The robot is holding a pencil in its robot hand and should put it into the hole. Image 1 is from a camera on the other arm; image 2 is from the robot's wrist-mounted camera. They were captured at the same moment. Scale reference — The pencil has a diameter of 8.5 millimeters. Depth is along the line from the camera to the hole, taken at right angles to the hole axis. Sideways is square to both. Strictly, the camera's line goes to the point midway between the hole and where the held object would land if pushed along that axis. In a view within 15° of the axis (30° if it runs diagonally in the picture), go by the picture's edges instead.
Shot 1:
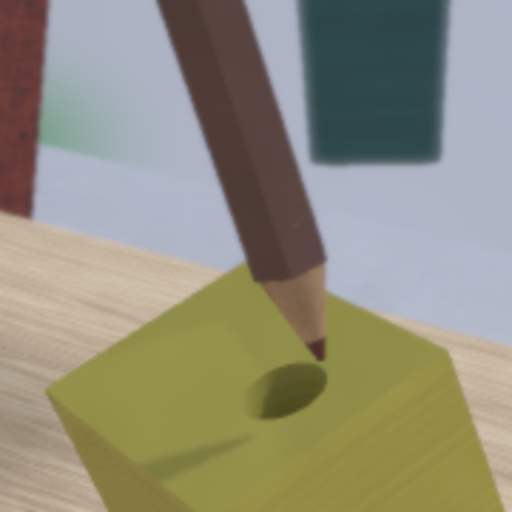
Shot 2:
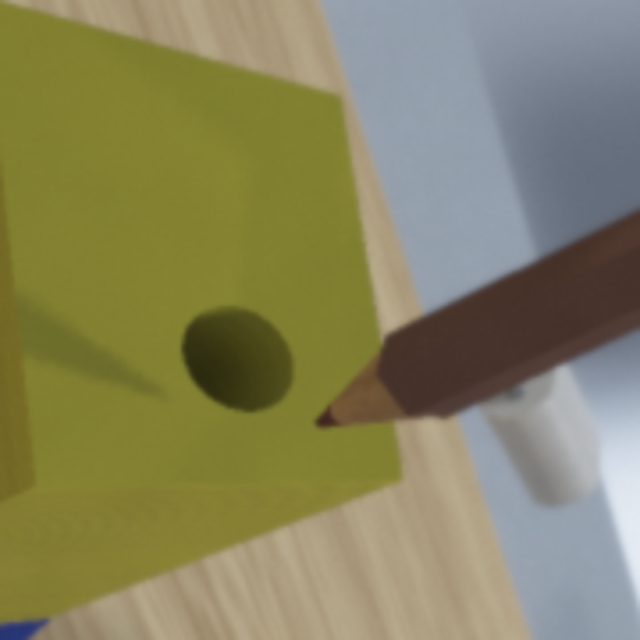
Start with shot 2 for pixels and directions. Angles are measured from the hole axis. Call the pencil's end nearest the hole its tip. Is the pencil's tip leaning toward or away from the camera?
It's leaning toward the camera.
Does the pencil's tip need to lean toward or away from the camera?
It needs to lean away from the camera.
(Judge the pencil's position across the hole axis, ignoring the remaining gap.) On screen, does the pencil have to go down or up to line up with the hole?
Up
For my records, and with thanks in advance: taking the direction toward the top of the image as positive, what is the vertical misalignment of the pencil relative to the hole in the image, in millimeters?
-7.7 mm
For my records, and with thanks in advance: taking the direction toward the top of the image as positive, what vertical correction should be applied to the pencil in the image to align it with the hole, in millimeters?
+7.7 mm
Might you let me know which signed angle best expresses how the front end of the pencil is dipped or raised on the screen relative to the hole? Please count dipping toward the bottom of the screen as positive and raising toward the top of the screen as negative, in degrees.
+1.8°
